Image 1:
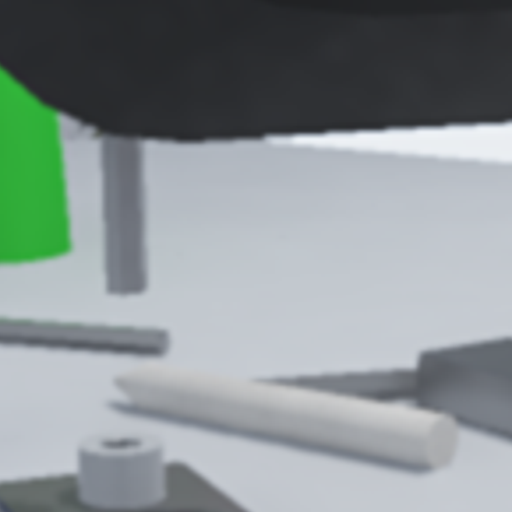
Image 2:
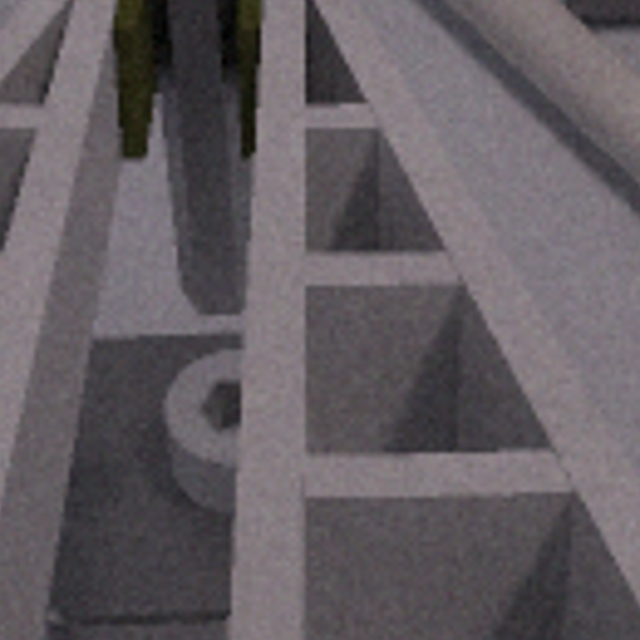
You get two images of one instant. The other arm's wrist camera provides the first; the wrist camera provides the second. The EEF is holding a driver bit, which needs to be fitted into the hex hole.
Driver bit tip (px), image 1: (127, 292)
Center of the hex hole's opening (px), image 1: (120, 442)
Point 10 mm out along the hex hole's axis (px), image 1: (118, 387)
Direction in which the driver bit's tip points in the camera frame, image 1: [0.05, 0.96, 0.26]
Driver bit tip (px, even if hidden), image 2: (221, 290)
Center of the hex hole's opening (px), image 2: (237, 405)
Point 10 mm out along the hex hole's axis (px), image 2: (231, 348)
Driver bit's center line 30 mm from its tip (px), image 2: (200, 52)
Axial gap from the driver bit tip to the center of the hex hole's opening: 28.3 mm
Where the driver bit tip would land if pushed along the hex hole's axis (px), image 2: (238, 462)
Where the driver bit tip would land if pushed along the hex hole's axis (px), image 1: (132, 452)
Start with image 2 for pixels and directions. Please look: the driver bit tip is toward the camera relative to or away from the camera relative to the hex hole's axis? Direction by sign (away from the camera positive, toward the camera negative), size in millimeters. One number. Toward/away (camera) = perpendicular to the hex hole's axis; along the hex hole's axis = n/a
-7.3
